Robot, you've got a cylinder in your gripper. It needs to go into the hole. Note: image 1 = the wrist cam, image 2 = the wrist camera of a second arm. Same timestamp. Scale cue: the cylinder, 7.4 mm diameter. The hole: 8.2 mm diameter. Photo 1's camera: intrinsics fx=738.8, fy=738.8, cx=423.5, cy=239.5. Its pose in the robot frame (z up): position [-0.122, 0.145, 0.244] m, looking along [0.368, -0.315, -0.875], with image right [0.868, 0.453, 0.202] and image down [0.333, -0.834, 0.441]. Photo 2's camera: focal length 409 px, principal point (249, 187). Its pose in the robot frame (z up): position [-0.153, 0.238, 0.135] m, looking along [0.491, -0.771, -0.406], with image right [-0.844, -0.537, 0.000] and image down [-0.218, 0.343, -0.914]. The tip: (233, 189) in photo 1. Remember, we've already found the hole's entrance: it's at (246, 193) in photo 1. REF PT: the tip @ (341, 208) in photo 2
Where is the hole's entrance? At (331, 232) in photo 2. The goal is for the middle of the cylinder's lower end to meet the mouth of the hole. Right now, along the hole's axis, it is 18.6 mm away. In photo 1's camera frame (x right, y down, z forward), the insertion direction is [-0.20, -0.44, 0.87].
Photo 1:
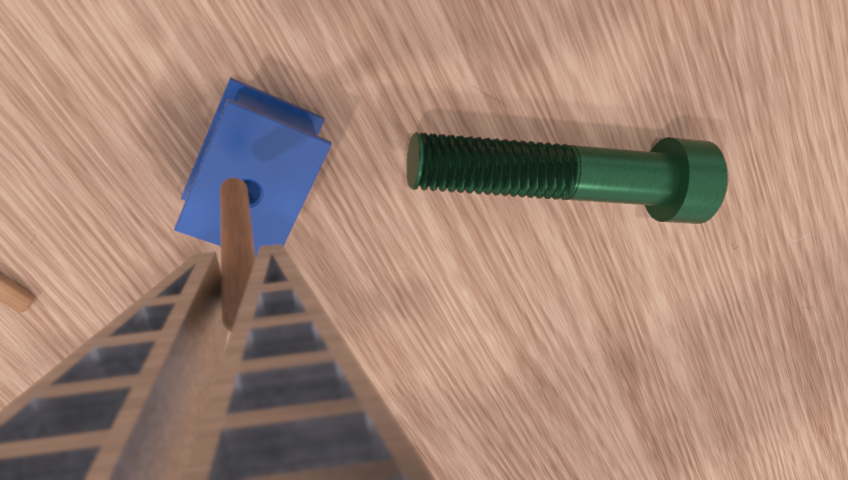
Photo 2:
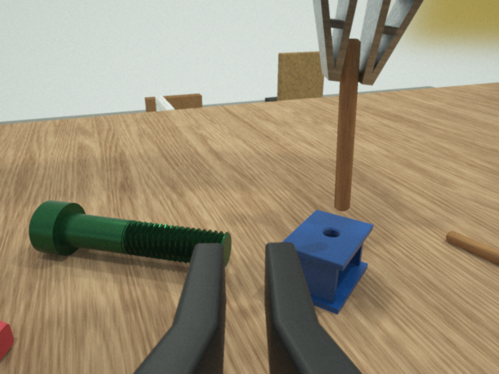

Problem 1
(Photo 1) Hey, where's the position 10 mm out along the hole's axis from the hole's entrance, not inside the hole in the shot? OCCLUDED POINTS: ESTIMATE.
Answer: (246, 206)
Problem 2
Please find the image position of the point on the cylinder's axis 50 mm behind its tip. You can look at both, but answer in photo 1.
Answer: (238, 262)
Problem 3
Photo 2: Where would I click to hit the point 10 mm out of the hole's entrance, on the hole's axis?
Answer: (333, 215)
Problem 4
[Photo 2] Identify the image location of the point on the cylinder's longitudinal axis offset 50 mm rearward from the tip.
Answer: (347, 105)
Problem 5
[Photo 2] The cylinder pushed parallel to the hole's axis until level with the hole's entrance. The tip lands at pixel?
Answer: (338, 242)
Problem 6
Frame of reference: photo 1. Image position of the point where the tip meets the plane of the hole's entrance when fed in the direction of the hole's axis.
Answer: (235, 165)
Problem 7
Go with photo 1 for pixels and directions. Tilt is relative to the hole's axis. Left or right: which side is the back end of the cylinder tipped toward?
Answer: Right
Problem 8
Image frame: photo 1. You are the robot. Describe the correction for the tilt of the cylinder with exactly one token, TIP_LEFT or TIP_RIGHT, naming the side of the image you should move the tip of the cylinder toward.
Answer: TIP_RIGHT
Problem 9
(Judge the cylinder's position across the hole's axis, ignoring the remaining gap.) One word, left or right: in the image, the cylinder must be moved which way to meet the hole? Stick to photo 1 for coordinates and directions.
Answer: right
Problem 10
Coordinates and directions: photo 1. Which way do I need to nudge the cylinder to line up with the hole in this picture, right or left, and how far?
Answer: Right, 3.8 mm
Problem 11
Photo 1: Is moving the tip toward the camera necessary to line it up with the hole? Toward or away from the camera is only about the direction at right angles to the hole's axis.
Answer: no
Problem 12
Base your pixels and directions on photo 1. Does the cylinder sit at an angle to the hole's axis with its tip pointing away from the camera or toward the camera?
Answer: away
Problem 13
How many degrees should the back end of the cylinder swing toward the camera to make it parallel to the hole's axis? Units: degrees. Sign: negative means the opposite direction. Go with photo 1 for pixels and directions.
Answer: -4
